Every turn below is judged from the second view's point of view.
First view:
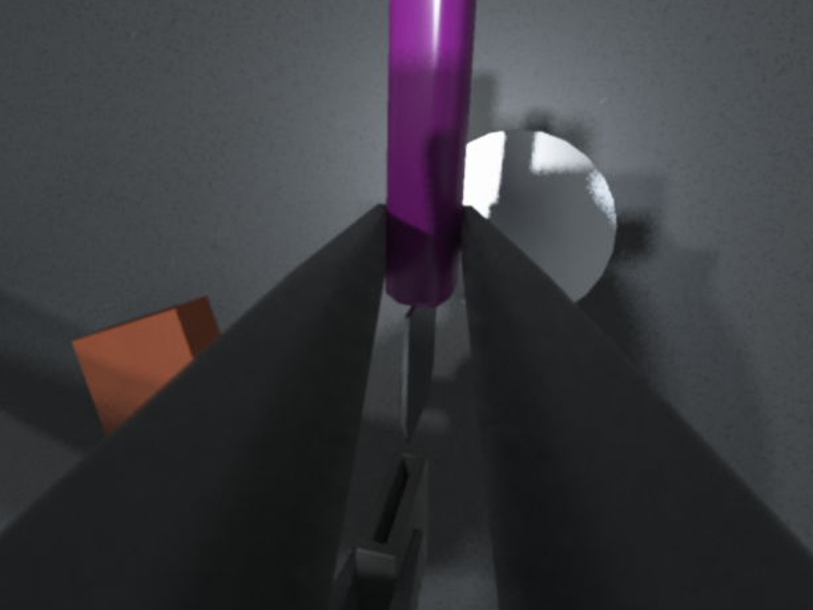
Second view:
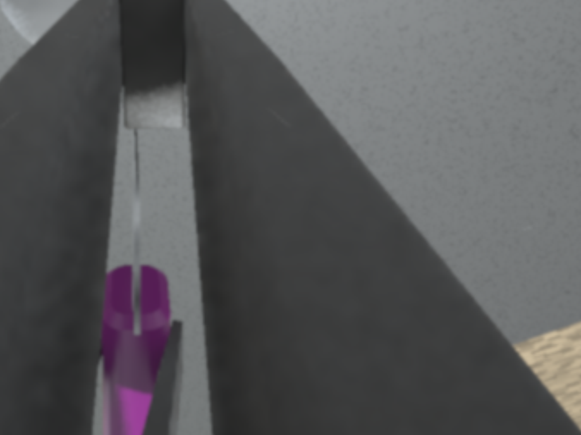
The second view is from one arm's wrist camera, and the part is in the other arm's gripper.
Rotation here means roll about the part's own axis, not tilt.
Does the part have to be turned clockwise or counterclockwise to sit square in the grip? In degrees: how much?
14° clockwise
